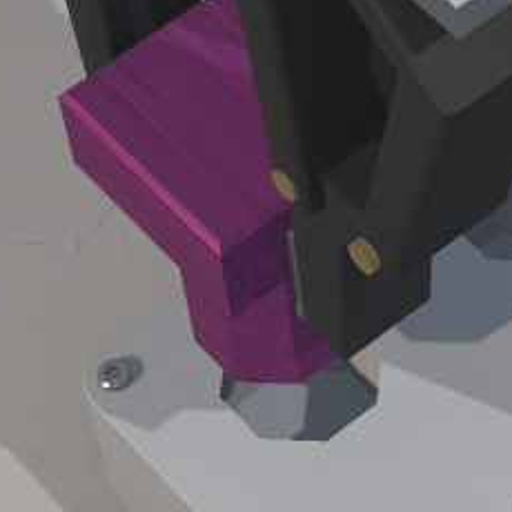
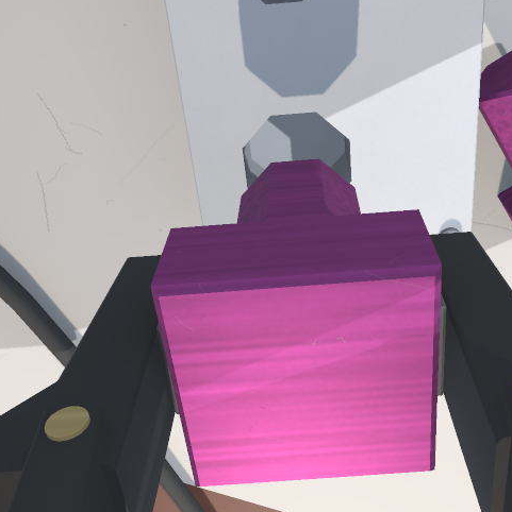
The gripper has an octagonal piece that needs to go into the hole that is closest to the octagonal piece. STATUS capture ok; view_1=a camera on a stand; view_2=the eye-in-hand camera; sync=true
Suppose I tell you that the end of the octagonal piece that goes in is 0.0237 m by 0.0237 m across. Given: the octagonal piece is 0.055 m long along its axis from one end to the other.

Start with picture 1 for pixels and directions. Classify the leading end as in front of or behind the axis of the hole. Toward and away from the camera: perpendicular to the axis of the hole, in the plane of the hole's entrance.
in front
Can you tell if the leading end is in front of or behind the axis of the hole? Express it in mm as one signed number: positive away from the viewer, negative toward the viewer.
-2
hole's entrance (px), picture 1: [301, 372]
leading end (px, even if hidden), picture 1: [276, 320]
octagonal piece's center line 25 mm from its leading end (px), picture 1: [261, 226]
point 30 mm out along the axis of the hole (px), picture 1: [285, 266]
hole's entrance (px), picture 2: [297, 165]
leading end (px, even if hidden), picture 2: [299, 210]
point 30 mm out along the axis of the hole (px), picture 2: [299, 223]
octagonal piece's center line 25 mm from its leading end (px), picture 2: [301, 272]
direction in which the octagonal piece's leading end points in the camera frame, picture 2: [-0.02, -0.47, 0.88]
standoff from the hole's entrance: 18 mm
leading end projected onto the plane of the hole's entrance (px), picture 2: [298, 177]
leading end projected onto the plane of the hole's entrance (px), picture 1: [285, 383]
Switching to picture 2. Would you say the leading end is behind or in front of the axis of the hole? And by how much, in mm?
behind, 3 mm
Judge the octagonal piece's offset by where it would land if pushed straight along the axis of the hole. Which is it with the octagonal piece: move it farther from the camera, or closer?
Move it closer to the camera, 3 mm.
